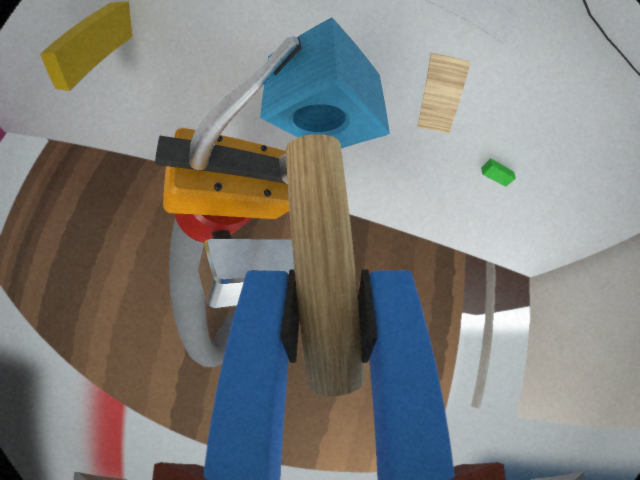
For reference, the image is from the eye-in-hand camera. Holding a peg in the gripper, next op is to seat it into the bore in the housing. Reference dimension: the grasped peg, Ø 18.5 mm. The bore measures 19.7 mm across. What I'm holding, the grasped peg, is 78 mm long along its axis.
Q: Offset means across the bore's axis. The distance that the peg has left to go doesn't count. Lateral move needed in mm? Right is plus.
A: 2.2 mm
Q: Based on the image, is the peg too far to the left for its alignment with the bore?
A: Yes
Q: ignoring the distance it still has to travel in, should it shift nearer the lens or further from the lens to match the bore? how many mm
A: further from the lens, 3.6 mm
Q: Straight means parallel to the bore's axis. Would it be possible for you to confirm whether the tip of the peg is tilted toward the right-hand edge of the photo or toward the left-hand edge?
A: It is tilted toward the left-hand edge.
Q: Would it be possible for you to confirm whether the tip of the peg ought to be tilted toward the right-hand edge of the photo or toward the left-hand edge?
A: It ought to be tilted toward the right-hand edge.
